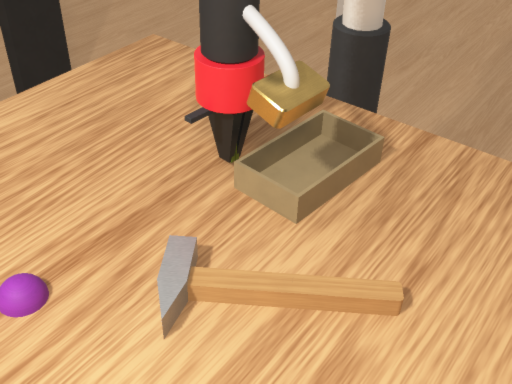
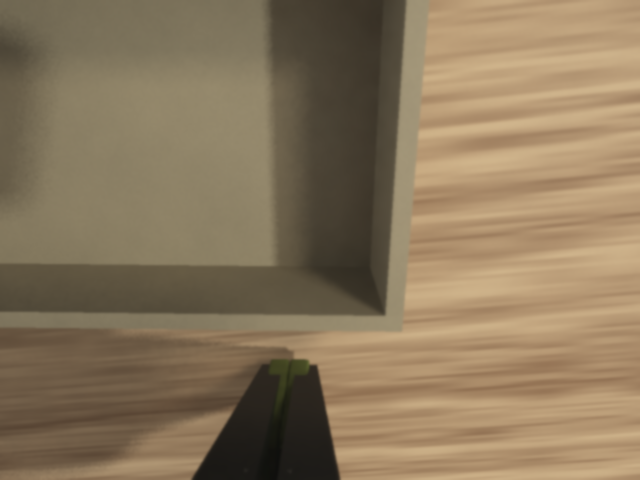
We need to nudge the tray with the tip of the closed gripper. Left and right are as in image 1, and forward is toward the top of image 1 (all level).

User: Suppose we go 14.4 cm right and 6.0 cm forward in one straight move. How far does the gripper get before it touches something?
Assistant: About 5.1 cm
